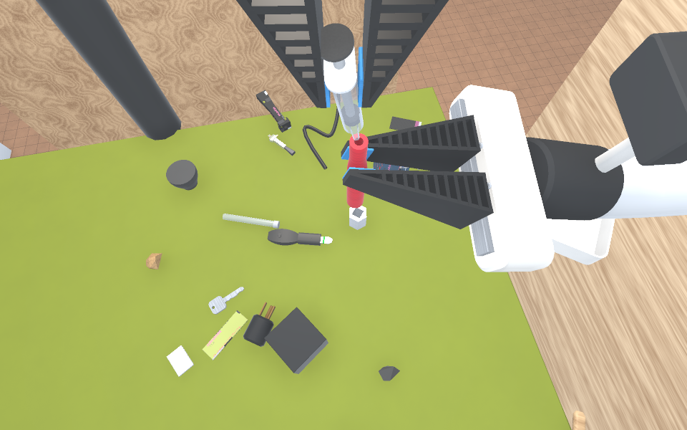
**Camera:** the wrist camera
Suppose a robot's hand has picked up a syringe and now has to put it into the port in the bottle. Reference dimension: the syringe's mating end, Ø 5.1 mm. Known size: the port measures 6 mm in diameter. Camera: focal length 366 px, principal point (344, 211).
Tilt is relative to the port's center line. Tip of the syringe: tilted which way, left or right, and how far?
5° to the right

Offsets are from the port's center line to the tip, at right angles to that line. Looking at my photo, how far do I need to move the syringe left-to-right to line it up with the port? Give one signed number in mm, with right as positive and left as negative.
+1.8 mm

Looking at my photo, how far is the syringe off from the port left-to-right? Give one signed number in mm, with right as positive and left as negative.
-1.8 mm

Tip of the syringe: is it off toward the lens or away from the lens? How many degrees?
Away from the lens, 12°

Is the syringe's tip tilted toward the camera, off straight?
No.

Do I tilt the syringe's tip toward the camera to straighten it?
Yes.
